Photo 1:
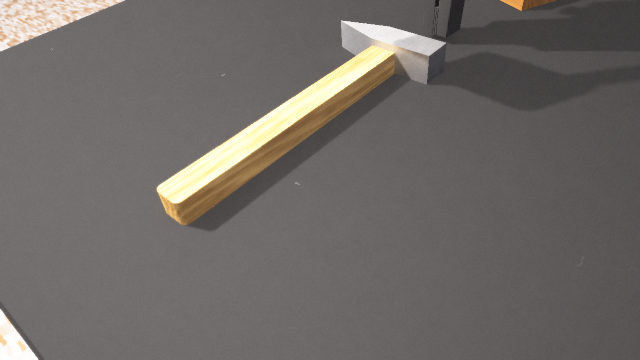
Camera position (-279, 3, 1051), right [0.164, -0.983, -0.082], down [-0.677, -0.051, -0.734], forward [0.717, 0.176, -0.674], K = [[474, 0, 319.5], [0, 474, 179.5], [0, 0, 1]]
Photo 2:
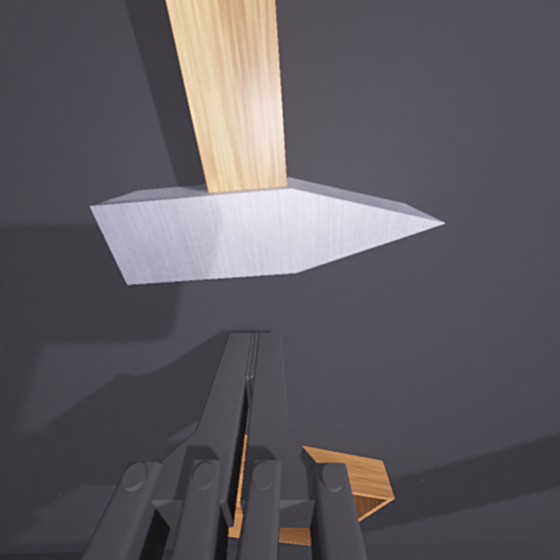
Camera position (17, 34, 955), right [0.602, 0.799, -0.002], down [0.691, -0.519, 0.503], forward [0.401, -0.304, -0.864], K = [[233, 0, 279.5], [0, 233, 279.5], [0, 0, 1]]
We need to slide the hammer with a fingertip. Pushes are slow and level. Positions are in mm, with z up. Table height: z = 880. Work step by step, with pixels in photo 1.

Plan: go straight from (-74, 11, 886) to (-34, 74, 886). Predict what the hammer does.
Center of mass: (384, 58)
Path: (390, 147) to (294, 104)
Looking along the push, its line passes 71 mm left of the center of mass.
Pushing on the left turns it clockwise.
Answer: It slides, and turns clockwise by about 25° (seen from above).
